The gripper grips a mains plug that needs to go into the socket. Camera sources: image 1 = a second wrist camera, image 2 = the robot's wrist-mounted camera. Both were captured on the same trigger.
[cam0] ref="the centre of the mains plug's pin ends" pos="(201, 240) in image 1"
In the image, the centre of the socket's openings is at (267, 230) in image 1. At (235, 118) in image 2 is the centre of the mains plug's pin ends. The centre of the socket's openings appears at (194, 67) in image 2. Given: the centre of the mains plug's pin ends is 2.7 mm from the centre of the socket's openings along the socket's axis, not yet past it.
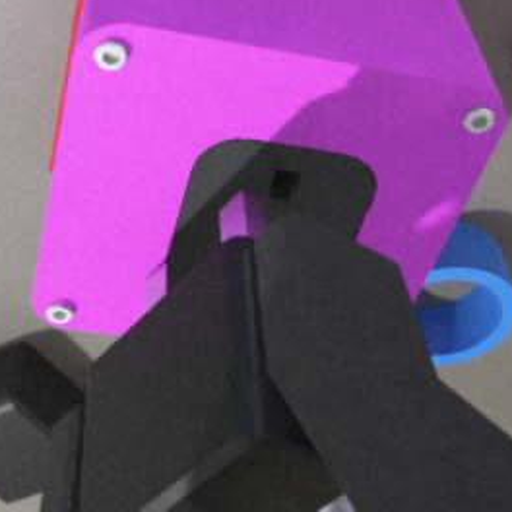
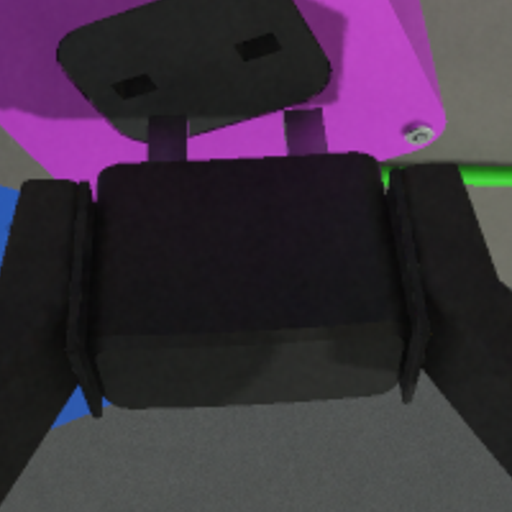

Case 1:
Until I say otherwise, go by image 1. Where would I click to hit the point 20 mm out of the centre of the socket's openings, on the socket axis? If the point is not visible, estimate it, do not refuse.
(275, 325)

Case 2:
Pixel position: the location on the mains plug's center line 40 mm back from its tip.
(214, 470)

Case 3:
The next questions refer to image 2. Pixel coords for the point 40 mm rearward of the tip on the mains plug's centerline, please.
(248, 328)

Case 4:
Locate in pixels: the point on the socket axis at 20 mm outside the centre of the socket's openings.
(193, 170)

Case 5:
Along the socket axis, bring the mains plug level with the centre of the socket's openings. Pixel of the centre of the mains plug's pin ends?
(235, 105)

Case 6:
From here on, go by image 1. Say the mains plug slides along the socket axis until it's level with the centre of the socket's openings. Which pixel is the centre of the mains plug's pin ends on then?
(201, 228)

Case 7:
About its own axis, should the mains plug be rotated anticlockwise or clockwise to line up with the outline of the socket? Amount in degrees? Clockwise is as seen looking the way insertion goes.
Anticlockwise, 23 deg

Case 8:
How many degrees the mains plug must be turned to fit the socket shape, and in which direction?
23° counterclockwise

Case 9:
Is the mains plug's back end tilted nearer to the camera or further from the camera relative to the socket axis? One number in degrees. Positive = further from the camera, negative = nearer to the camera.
+4

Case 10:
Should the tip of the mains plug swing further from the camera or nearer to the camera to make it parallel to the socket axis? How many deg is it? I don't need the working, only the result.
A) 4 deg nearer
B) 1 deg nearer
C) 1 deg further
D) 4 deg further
D

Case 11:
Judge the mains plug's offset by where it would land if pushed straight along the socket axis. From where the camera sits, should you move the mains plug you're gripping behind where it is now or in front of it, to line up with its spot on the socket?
Behind

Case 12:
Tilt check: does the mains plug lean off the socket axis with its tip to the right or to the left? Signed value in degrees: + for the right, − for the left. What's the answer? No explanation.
-2

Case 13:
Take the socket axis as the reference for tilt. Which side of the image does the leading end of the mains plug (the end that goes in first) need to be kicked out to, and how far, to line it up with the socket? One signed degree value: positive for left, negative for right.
-2°

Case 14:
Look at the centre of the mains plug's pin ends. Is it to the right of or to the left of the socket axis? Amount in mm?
Left, 11 mm

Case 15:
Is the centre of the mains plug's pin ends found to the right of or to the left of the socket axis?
Left
